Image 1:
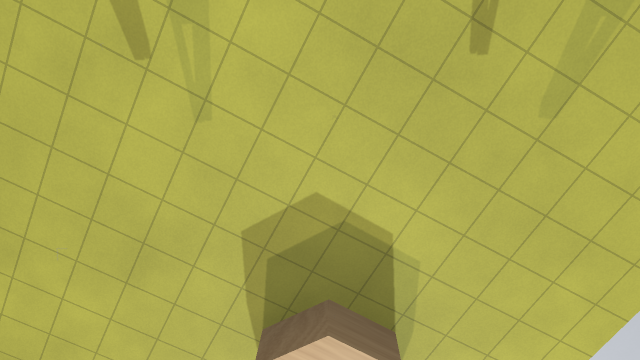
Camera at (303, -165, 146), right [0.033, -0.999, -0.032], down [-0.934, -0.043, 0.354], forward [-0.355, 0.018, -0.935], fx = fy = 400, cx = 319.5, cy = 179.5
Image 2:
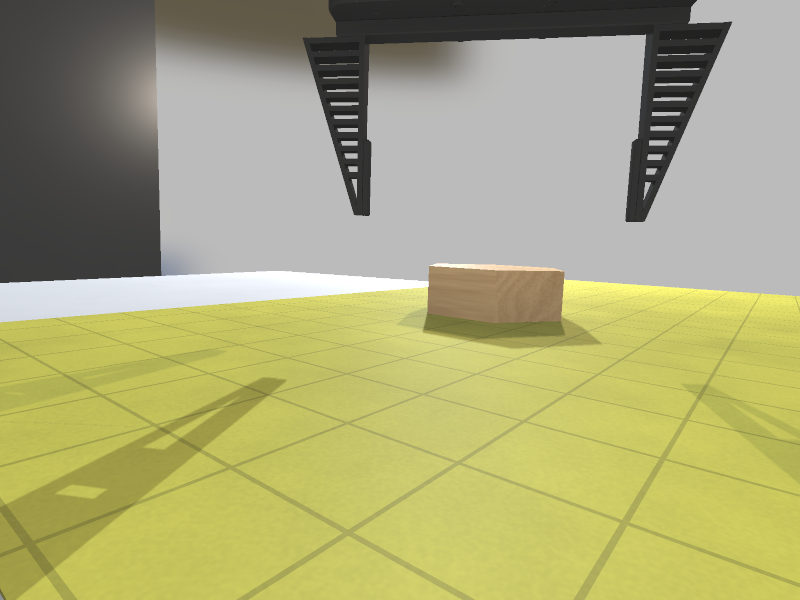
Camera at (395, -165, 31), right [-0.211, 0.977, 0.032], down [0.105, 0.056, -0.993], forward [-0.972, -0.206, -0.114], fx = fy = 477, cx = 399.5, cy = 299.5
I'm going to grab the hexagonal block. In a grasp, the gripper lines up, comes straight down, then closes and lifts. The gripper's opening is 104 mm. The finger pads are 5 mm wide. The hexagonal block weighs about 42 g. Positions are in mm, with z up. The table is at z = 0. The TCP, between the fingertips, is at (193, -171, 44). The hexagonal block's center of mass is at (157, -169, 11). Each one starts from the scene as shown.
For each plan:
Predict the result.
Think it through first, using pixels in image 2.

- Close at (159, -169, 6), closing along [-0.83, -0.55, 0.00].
Open fingertips: (445, 290) and (567, 316)
Their height above the table: 6 mm
Way in: clear.
The fingers overlap it by 16 mm from their tips.
Width at the pads: 60 mm
Once gripped, the pads press on it head-on.
Weight: about 42 g
Center of mass: (493, 289), 1 mm horizontally from the middle of where it's gripped
The pads can hold that.
Answer: It's held firmly, and lifts cleanly.

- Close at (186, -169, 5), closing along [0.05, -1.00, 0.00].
Open fingertips: (374, 303) and (618, 316)
Their height above the table: 5 mm
Way in: clear.
The fingers overlap it by 17 mm from their tips.
They meet a corner or a slope.
That's too steep for friction to hold.
Answer: It slips out as the fingers close.

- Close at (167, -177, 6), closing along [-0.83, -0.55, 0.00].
Open fingertips: (430, 290) and (548, 317)
Their height above the table: 6 mm
Way in: clear.
The fingers overlap it by 16 mm from their tips.
Width at the pads: 60 mm
Once gripped, the pads press on it head-on.
Weight: about 42 g
Center of mass: (493, 289), 12 mm horizontally from the middle of where it's gripped
The pads can hold that.
Answer: It's held firmly, and lifts cleanly.
